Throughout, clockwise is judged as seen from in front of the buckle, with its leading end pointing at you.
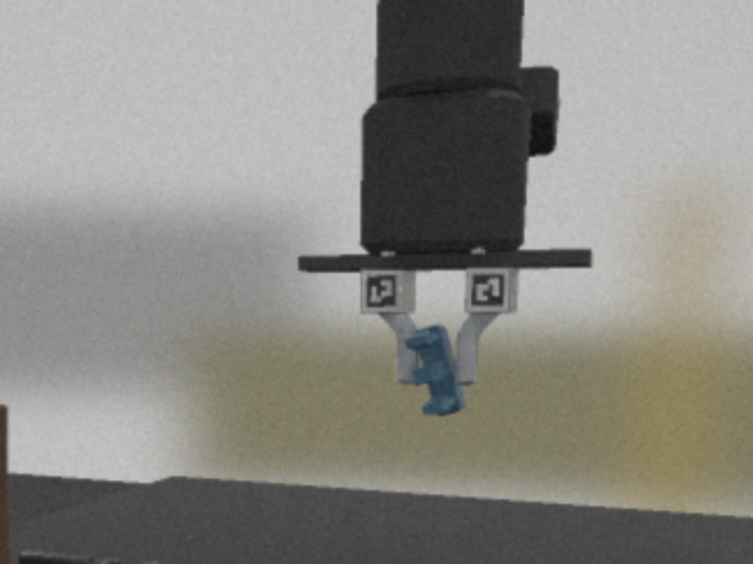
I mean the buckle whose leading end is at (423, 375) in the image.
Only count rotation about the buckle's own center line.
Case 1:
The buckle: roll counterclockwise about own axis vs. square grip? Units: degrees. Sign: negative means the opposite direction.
17
